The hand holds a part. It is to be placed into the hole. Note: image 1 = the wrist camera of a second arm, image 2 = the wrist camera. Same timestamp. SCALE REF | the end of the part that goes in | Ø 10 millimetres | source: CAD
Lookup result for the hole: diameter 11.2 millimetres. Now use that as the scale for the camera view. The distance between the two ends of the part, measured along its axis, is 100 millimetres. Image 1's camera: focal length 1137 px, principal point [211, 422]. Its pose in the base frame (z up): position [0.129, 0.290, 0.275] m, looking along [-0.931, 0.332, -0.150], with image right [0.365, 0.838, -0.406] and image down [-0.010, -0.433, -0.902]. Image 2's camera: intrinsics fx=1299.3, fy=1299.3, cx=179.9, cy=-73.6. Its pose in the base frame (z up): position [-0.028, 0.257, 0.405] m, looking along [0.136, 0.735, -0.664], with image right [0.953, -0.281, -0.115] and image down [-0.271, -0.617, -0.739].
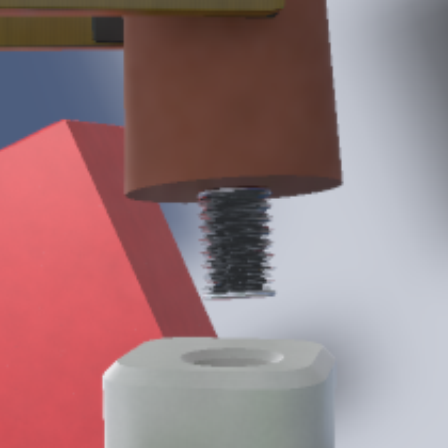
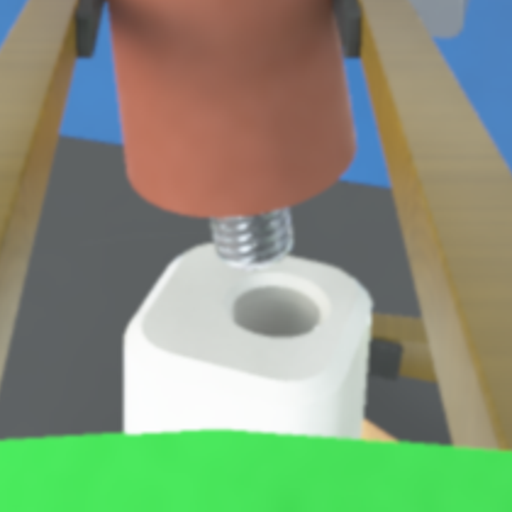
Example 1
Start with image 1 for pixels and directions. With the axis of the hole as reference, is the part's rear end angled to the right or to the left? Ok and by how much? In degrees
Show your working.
Tip at [239, 298]
30 mm back along its center line: [227, 62]
If it were straight, that would be at [238, 57]
The difference has a component of 10.9 px to the left
At about 7.93 px/mm, that's 10.9 / 7.93 = 1.4 mm
Its rear end leans asin(1.4 / 30) = 3° that way, so its tip points to the right
Final answer: left, 3°

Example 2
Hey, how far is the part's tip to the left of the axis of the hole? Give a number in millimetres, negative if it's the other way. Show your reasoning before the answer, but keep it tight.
Tip at [239, 298], hole at [231, 357]
Gap along the axis ≈ 7.2 mm
Pushed straight in, it lands at [239, 352]
Its miss has a component of 8.2 px to the right
Scale that way ≈ 7.66 px/mm
Offset = 8.2 / 7.66 = 1.1 mm
Final answer: -1.1

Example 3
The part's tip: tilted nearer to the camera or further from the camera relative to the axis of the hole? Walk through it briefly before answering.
If it were straight, the part would be seen about 83° from end-on
It's seen about 91° from end-on
Its rear end leans 91 - 83 = 8° further from the camera, so its tip points nearer to the camera
Final answer: nearer

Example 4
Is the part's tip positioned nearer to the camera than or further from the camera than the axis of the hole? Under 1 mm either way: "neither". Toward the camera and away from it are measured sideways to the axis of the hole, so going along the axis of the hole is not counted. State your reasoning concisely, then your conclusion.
Image 1: tip at [239, 298], hole at [231, 357]
Image 2: tip at [254, 247], hole at [276, 304]
Let g be the gap along the axis, d the offset away from image 1's camera, and s the offset to the right in image 1
s ≈ 1.1 mm
In image 1 it looks 7.7 mm out along the axis: 0.98 g + 0.18 d = 7.7
In image 2 it looks -3.1 mm across the axis (right is positive): -1.0 d + 0.08 s = -3.1
Solving: g = 7.3 mm, d = 3.2 mm
Final answer: further
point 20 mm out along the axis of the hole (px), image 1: [230, 199]
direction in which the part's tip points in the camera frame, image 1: [0.05, 0.99, 0.09]
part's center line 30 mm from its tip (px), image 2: [224, 32]
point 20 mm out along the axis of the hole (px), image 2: [283, 164]
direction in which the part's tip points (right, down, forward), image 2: [0.14, 0.93, 0.35]
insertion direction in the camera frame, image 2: [-0.02, 0.94, 0.33]
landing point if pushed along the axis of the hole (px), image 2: [252, 296]

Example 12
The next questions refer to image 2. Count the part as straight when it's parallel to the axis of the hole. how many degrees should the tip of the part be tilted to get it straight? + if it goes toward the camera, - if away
+2°

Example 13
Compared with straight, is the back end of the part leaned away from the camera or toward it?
Toward the camera
